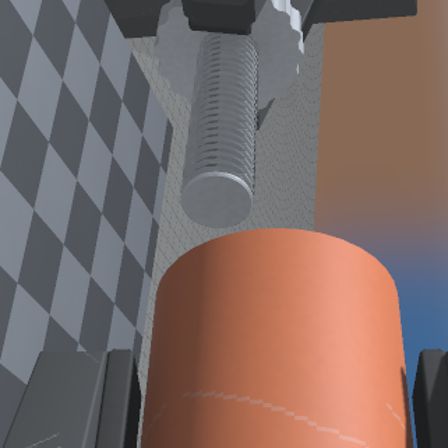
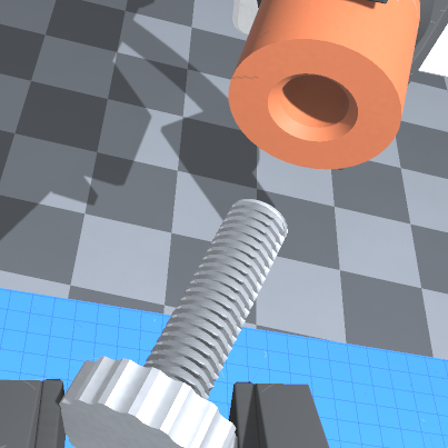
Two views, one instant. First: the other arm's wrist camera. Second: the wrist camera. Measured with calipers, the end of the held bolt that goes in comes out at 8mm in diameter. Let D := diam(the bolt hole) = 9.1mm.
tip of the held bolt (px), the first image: (217, 202)
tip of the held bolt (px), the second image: (259, 219)
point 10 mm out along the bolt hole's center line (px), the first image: (276, 222)
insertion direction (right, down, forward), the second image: [0.32, -0.73, 0.60]
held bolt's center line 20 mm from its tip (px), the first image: (225, 93)
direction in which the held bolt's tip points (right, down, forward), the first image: [0.00, 0.59, -0.81]
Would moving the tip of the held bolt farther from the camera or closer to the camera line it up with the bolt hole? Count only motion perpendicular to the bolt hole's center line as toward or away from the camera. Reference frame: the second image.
closer
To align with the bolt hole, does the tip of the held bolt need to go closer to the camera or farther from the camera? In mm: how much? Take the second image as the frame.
6 mm closer
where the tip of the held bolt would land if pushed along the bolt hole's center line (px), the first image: (210, 323)
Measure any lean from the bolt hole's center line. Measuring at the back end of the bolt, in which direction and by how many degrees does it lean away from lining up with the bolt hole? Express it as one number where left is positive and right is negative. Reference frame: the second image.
+8°
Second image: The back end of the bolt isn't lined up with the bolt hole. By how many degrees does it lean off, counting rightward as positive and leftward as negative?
-8°
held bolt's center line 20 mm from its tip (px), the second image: (193, 346)
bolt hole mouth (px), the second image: (312, 108)
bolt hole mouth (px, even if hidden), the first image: (276, 305)
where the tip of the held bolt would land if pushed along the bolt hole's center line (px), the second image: (284, 137)
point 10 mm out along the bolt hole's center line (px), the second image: (296, 163)
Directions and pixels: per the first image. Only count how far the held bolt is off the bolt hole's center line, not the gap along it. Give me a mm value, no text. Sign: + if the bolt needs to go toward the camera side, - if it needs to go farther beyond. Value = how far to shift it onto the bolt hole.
3
